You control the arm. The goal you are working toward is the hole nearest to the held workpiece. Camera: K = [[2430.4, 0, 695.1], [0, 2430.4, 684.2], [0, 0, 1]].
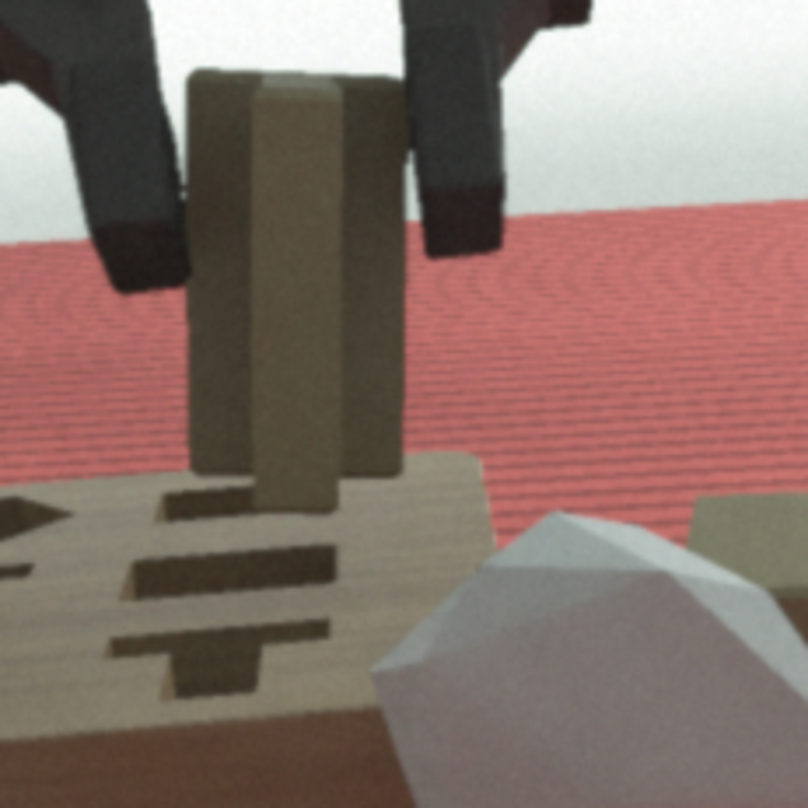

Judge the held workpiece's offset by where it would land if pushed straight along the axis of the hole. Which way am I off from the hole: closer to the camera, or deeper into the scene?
Deeper into the scene.

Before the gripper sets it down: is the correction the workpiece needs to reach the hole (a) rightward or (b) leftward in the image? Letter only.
b

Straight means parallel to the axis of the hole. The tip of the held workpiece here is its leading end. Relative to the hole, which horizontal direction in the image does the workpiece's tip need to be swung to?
Right

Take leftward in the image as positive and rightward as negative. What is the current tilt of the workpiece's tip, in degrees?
6°

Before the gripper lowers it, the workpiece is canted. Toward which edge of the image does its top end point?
Right
